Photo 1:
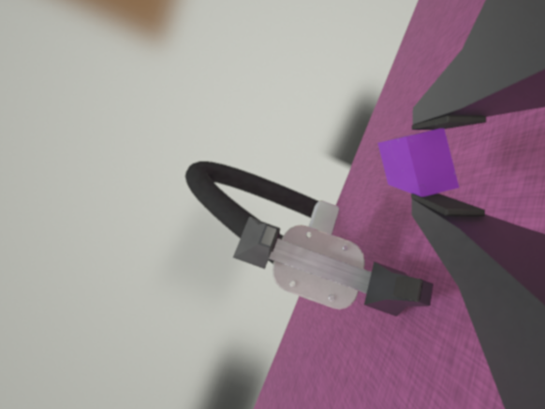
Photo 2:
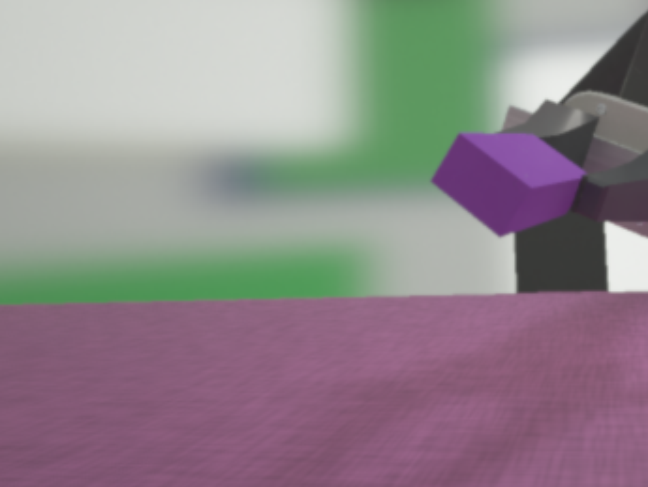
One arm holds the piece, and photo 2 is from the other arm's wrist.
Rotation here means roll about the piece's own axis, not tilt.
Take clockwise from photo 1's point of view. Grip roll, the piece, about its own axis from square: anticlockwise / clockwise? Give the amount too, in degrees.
14° anticlockwise
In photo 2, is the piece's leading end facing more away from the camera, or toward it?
toward
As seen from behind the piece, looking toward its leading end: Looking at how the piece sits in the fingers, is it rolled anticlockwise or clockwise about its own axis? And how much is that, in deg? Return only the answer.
14° anticlockwise
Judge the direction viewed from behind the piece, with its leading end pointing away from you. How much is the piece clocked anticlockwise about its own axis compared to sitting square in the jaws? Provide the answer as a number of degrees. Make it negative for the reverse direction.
14
